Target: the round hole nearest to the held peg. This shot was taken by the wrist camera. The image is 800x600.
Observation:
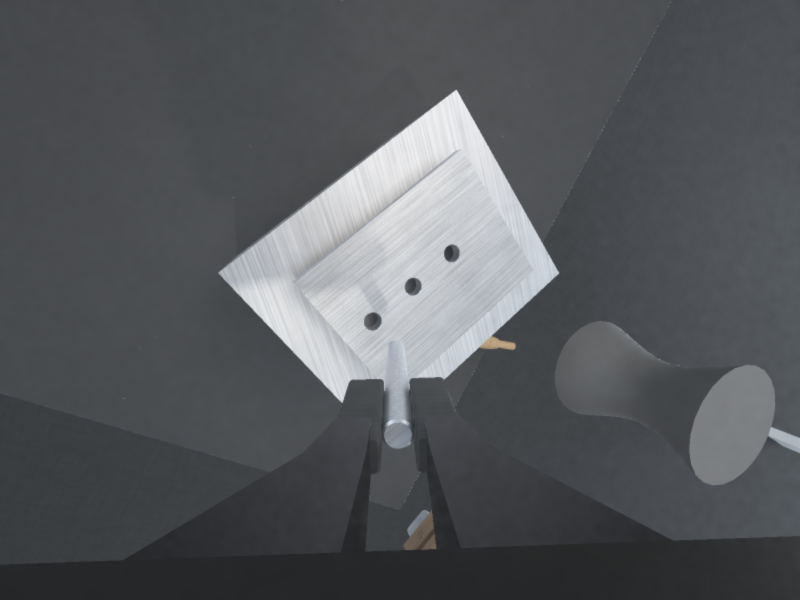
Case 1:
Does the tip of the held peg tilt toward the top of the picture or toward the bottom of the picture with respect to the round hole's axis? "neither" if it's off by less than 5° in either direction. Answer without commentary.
neither

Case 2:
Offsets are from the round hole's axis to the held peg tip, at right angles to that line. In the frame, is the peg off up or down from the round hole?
down

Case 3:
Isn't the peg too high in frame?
No

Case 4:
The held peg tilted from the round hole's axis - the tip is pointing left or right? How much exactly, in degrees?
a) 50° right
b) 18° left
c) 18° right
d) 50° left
c

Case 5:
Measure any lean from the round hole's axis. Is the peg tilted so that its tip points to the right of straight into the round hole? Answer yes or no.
yes
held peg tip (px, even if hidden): (395, 348)
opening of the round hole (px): (373, 321)
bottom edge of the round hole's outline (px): (373, 330)
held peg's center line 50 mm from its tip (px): (397, 402)
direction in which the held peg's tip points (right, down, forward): [-0.02, -0.13, 0.99]
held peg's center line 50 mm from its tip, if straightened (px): (459, 404)
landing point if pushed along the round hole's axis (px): (375, 330)
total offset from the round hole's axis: 4.5 mm
